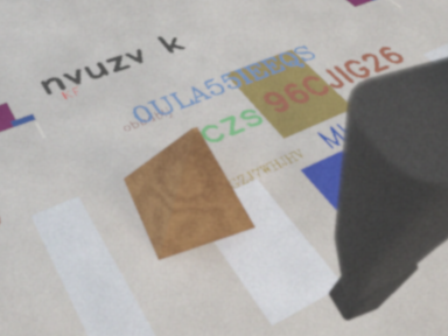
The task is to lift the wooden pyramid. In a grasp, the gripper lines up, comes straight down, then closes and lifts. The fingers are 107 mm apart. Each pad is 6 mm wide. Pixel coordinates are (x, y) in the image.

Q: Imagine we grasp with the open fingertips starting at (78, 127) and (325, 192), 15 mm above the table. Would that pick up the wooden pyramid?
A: No.
